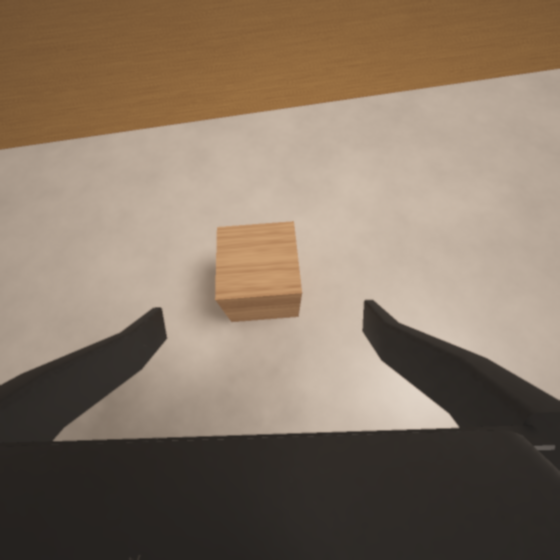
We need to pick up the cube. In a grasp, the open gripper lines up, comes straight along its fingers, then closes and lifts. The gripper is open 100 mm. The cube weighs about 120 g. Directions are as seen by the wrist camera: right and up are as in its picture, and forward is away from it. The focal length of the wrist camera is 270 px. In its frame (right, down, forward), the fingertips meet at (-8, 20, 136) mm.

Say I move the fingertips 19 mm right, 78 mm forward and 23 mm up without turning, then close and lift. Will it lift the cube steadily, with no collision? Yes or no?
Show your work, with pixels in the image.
Open fingertips: (230, 279) and (357, 274)
Their height above the table: 34 mm
Way in: a finger hits the cube at (215, 299).
Answer: No

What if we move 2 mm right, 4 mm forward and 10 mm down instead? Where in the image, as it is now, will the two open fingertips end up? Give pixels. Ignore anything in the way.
(172, 341) and (364, 335)

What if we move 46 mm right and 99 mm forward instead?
(266, 305) and (381, 301)
